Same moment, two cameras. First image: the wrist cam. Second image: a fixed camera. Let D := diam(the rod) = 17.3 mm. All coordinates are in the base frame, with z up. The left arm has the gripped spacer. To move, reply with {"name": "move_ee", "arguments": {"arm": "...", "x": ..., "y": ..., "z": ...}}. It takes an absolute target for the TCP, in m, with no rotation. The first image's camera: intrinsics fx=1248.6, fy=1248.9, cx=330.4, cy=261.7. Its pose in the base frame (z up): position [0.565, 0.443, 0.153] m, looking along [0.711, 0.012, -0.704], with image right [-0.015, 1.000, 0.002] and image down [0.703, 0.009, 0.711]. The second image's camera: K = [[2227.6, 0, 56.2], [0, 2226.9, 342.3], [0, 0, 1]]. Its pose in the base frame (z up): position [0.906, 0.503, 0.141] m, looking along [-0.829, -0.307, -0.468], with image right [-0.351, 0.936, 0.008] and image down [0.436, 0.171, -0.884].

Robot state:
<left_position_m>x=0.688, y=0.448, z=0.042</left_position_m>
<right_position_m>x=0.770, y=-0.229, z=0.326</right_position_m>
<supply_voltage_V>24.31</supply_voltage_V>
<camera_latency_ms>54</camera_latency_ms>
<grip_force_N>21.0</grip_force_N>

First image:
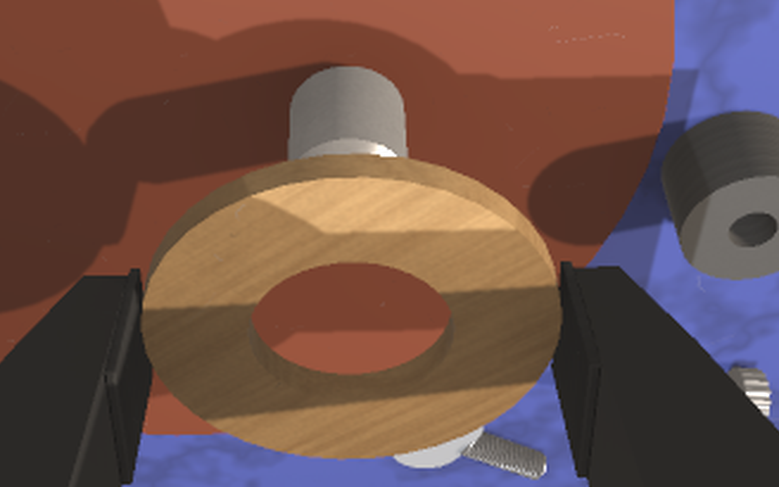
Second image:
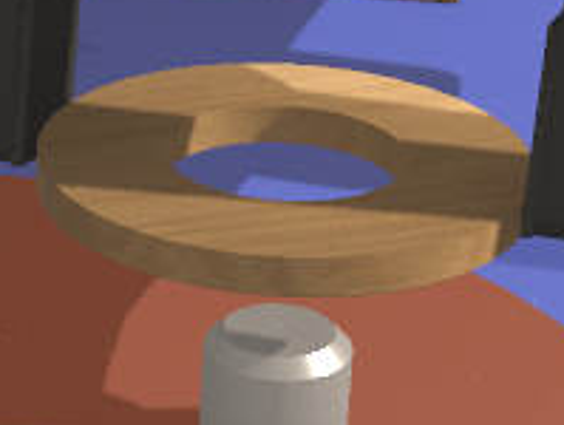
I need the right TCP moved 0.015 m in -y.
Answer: {"name": "move_ee", "arguments": {"arm": "right", "x": 0.770, "y": -0.244, "z": 0.326}}
